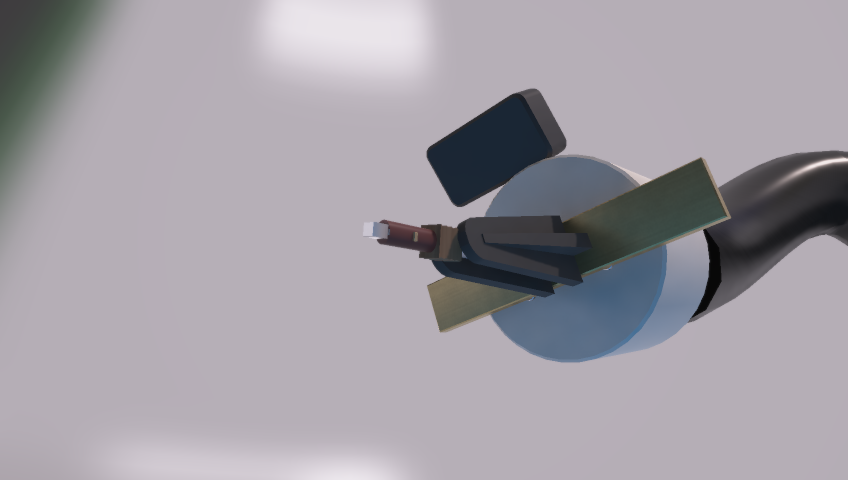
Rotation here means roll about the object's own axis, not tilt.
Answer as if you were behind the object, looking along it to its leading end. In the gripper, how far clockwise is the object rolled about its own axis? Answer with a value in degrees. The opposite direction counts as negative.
-21
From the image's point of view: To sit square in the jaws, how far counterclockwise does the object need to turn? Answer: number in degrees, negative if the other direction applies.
21
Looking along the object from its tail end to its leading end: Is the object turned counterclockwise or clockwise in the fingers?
counterclockwise
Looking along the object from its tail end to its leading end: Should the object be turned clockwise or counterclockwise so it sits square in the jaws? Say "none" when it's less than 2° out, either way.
clockwise
